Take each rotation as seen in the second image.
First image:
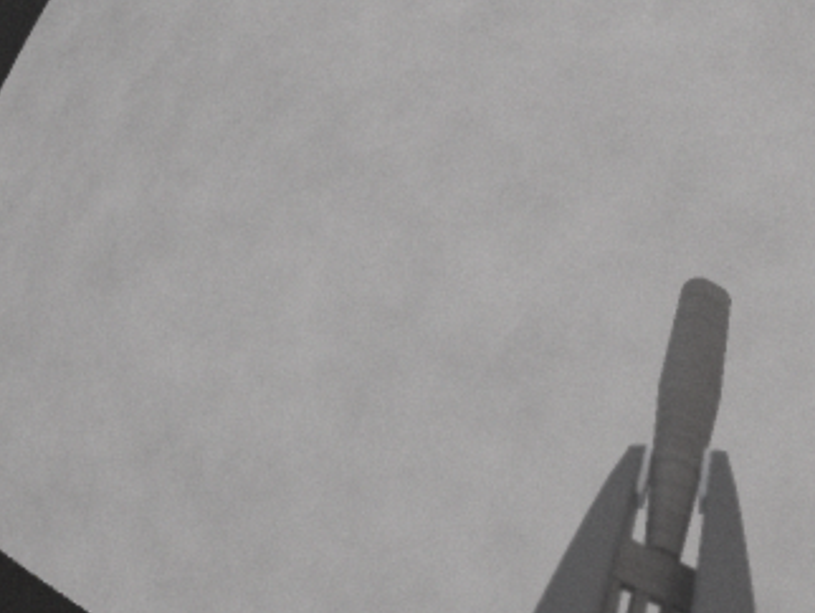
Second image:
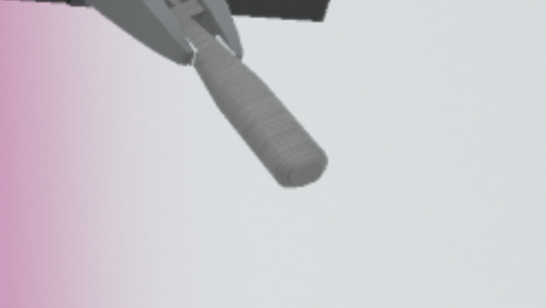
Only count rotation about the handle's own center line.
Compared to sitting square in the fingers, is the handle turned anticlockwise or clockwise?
Anticlockwise
